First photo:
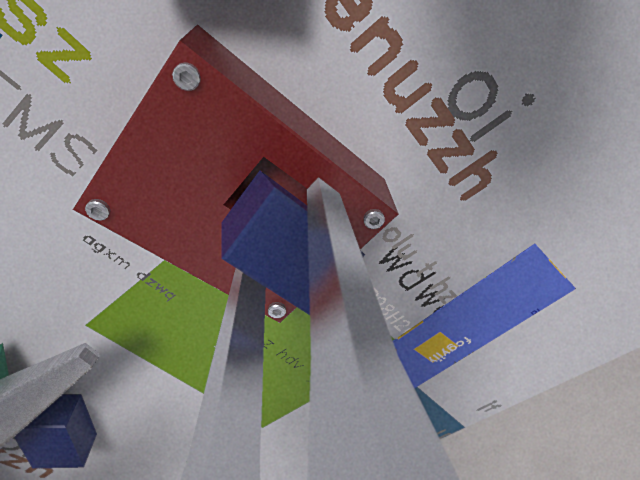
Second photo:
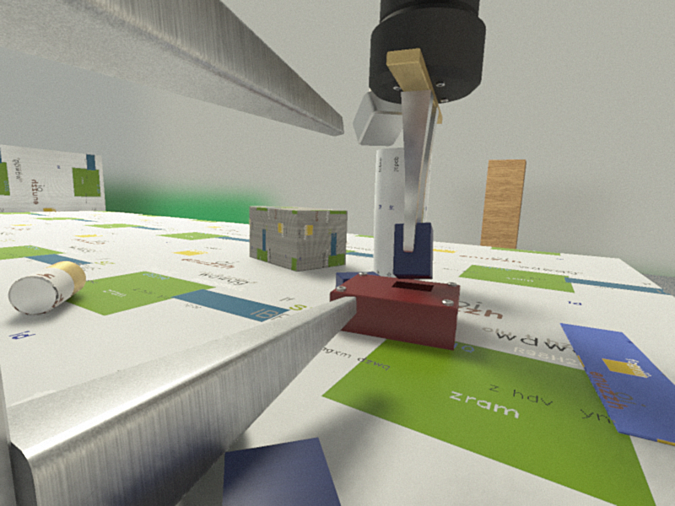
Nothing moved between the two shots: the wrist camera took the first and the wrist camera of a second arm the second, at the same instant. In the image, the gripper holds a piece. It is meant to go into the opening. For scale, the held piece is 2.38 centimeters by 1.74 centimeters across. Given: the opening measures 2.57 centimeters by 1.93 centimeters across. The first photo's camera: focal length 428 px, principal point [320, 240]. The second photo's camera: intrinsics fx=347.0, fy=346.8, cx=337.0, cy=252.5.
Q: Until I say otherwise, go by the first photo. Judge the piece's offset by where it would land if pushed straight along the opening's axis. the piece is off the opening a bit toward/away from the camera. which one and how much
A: away, 1 mm

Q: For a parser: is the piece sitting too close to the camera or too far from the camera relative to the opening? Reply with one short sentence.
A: It is too far from the camera.

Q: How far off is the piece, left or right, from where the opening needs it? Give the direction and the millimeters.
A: 1 mm left

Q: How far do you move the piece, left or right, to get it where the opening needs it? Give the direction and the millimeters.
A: 1 mm right

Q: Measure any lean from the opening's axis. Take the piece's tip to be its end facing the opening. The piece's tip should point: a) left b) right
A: b

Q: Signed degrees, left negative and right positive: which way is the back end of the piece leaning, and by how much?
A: +7°

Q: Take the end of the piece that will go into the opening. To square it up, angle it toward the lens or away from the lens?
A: Toward the lens

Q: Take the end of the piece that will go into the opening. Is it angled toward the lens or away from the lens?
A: Away from the lens

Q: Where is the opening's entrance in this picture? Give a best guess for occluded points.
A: [279, 206]

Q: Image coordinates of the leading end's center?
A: [275, 220]

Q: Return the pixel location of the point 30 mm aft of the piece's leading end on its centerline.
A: [292, 250]

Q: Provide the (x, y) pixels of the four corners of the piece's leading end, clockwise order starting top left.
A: [260, 173], [323, 221], [290, 264], [225, 220]

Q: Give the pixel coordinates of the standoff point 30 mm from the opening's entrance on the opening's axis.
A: [276, 272]

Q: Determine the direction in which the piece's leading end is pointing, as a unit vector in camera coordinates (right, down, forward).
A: [-0.22, -0.25, 0.94]

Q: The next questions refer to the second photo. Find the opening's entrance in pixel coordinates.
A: [412, 286]

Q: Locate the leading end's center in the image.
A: [413, 277]

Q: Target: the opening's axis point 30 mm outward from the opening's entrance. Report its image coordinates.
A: [416, 241]

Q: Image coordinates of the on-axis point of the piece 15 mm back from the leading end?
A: [413, 255]

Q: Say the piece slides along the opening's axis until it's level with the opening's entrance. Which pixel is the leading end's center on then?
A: [412, 286]

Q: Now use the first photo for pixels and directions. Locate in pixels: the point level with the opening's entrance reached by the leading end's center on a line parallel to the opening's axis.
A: [276, 209]

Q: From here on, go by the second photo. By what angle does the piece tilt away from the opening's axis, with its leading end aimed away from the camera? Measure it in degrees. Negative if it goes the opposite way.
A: -22

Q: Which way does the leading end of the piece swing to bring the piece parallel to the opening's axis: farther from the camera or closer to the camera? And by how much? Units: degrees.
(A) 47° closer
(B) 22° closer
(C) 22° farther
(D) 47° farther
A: C
